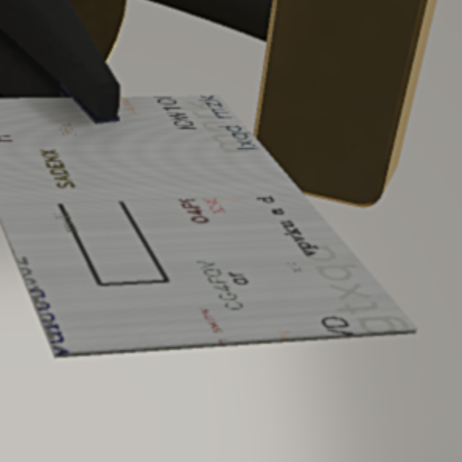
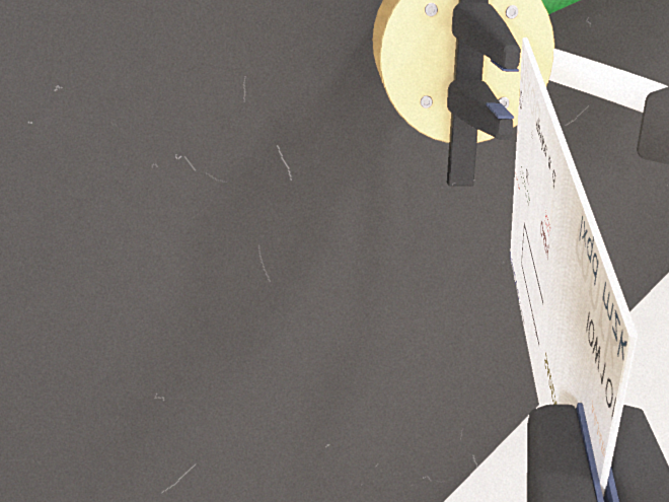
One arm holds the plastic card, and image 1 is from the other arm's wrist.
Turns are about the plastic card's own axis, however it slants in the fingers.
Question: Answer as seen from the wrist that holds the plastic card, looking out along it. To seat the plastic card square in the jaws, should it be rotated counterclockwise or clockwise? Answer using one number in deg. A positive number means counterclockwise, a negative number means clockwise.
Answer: -3
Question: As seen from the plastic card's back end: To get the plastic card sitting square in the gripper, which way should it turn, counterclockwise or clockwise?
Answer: clockwise
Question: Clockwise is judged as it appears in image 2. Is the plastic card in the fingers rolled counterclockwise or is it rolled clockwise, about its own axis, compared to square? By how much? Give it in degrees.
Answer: counterclockwise, 3°
